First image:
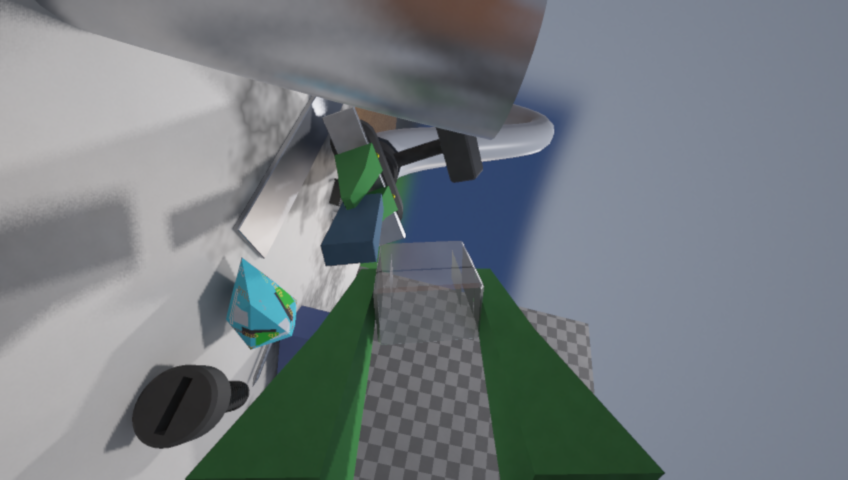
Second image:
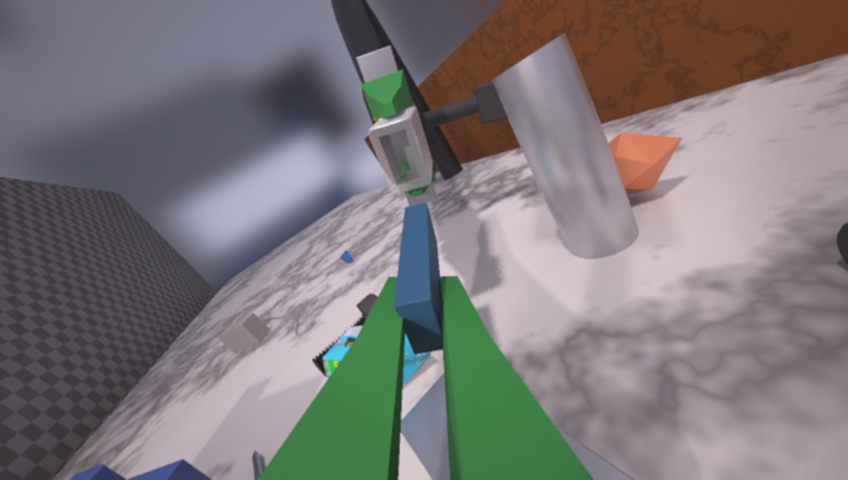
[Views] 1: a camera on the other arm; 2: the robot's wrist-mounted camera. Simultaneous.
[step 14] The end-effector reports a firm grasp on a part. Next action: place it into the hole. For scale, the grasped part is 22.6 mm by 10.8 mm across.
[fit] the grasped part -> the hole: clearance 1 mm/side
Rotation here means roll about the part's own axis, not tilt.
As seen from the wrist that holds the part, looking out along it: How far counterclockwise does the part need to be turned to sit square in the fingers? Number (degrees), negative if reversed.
-14

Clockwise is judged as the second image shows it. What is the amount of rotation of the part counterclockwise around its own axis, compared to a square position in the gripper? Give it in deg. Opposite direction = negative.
14

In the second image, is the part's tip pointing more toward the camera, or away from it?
away
